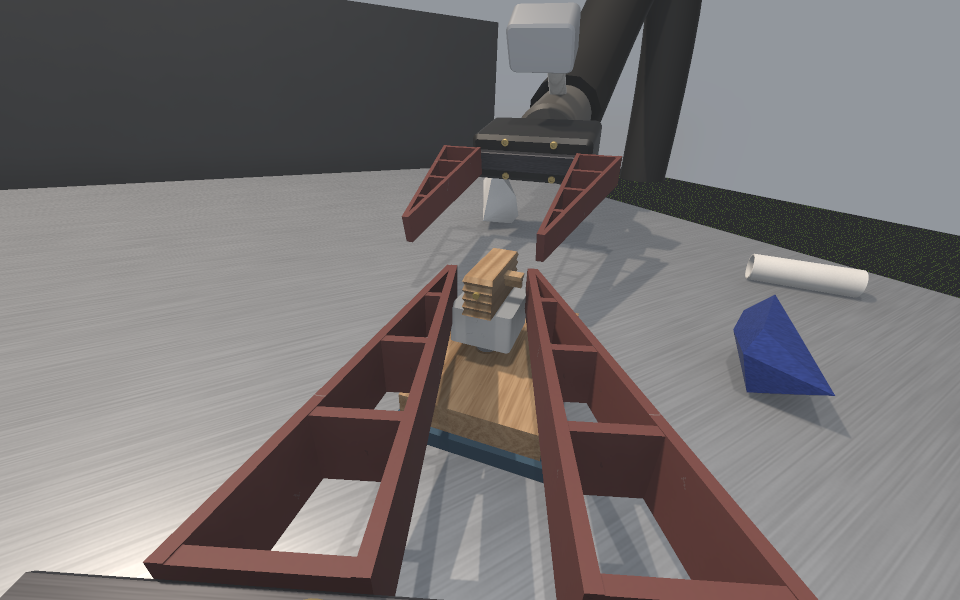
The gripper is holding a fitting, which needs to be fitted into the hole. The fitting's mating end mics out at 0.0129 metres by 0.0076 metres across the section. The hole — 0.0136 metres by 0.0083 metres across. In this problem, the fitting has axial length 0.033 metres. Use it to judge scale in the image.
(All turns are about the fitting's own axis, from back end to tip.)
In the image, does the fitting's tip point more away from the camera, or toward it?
away
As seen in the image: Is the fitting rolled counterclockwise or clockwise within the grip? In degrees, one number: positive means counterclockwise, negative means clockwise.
-18
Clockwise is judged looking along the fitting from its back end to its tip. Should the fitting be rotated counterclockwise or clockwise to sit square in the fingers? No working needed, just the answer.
counterclockwise
